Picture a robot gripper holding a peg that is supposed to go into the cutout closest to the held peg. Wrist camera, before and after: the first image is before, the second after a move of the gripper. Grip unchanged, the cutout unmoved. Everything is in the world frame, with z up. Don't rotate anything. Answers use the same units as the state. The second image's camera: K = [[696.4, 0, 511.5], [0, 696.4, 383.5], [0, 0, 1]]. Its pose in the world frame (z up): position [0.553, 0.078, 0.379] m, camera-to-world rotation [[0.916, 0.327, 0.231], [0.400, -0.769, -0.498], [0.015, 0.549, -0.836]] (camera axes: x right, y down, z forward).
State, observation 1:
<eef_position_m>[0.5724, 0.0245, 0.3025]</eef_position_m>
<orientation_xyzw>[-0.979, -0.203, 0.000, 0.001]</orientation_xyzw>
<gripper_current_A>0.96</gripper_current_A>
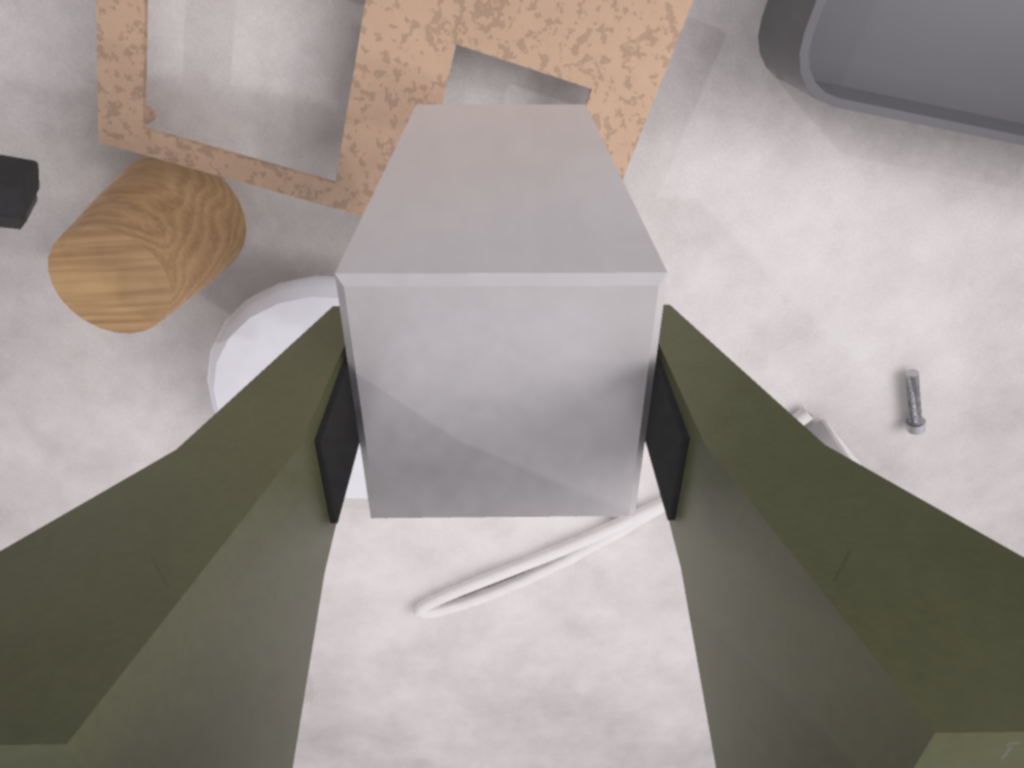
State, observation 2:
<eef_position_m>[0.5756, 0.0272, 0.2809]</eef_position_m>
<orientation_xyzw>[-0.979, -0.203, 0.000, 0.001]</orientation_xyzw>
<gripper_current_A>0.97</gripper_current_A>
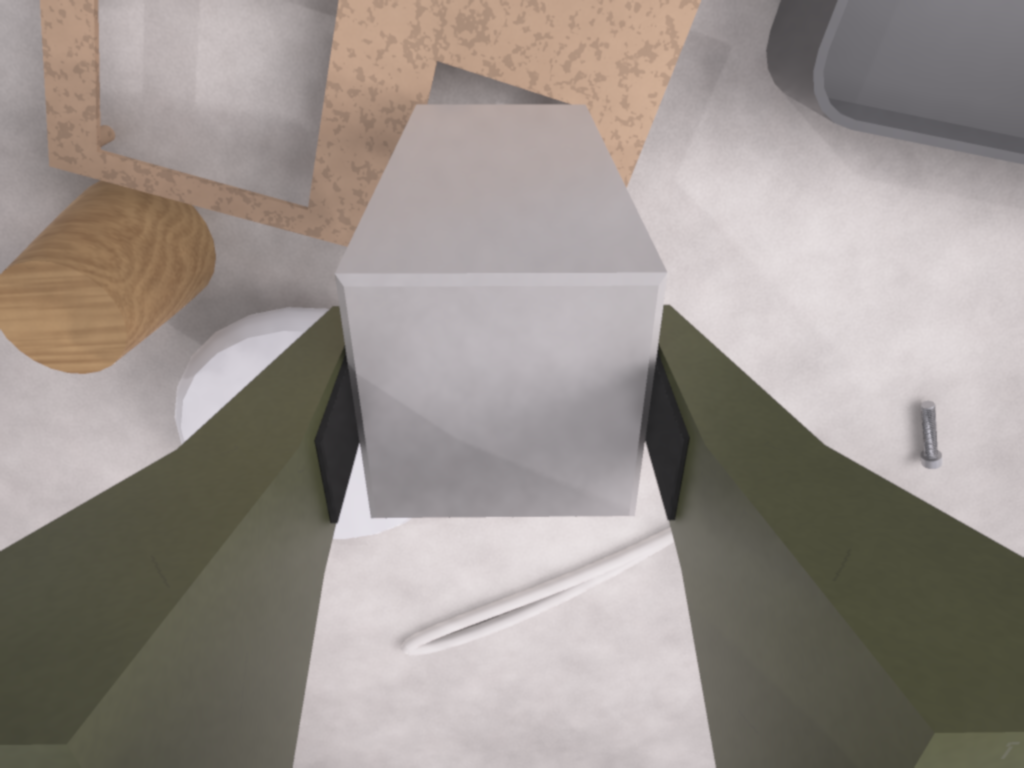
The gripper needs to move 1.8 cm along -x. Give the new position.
[0.5576, 0.0272, 0.2809]
